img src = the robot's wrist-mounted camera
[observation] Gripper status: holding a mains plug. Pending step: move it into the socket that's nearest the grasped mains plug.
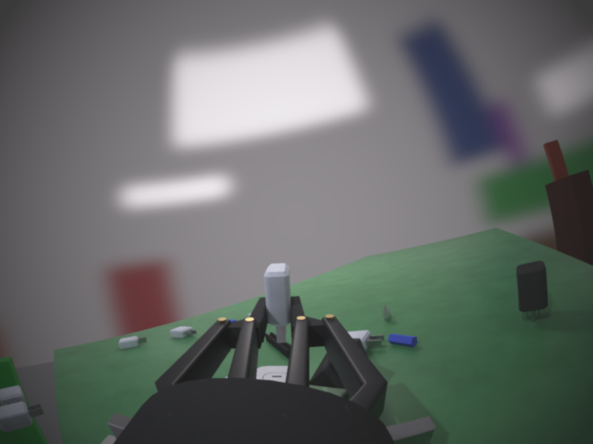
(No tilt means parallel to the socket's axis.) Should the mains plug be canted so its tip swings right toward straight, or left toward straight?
Left
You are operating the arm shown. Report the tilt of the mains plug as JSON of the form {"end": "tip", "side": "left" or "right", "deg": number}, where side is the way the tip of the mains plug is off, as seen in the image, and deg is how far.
{"end": "tip", "side": "right", "deg": 2}
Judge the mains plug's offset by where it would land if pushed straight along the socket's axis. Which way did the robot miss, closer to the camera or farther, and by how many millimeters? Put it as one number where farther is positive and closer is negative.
+6 mm
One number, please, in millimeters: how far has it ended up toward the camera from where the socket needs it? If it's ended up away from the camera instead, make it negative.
-6 mm
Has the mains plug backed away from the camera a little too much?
Yes
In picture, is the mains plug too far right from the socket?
Yes
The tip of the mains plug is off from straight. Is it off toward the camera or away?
away
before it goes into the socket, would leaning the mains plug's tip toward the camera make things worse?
no
